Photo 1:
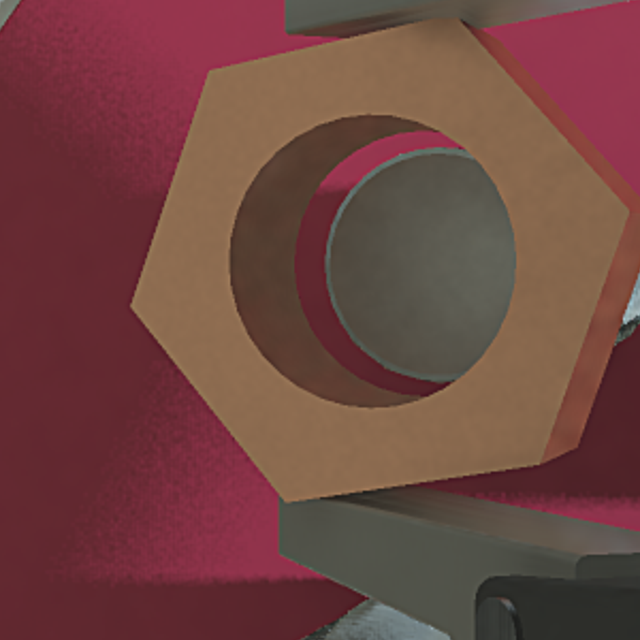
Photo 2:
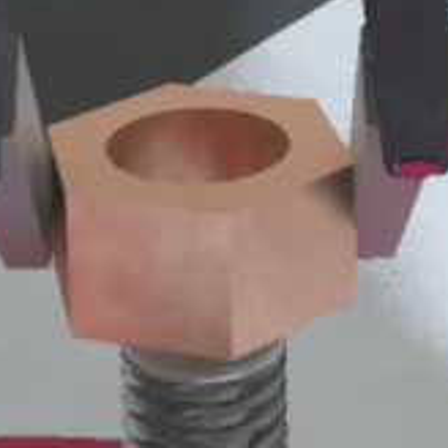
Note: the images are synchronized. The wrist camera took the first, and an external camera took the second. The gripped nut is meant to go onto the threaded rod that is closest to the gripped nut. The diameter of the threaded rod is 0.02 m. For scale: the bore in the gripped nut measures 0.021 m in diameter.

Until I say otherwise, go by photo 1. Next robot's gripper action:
It's lined up and straight, so guide it straight on.
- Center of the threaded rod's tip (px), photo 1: [437, 264]
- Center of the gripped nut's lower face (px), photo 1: [422, 263]
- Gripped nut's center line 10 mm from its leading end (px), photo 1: [392, 262]
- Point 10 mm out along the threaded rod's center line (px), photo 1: [408, 263]
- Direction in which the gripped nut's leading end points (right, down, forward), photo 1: [0.38, 0.03, 0.93]
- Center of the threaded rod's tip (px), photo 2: [202, 330]
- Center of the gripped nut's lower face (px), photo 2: [201, 281]
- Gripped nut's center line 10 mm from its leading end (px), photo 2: [199, 201]
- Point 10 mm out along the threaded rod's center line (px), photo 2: [200, 252]
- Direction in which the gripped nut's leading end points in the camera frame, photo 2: [0.01, 0.97, 0.24]
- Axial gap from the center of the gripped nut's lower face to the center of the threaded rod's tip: 6.4 mm
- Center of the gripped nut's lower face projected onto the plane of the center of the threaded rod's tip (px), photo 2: [202, 332]
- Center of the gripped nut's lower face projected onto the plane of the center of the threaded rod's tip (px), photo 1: [439, 264]
